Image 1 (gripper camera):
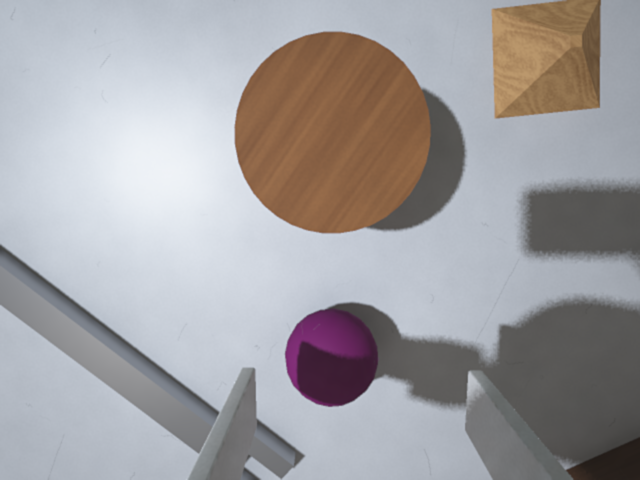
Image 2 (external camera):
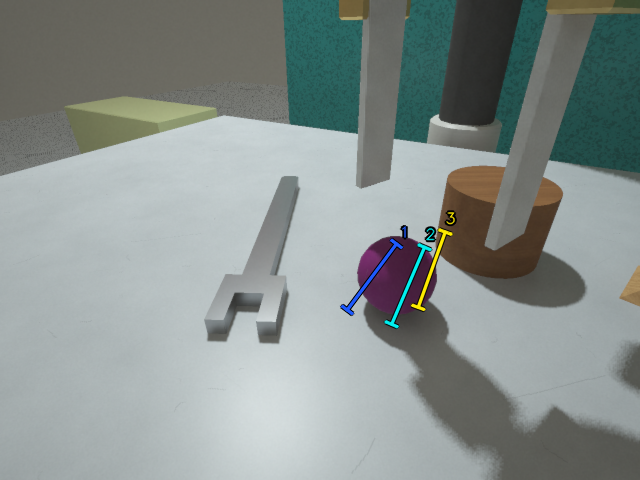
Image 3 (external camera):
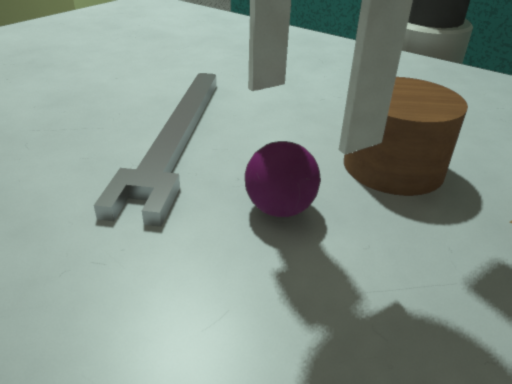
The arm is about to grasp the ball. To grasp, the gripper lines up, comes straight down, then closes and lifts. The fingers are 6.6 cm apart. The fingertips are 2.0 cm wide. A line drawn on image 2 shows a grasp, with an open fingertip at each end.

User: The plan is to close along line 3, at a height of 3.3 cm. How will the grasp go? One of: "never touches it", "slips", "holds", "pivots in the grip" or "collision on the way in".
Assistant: slips
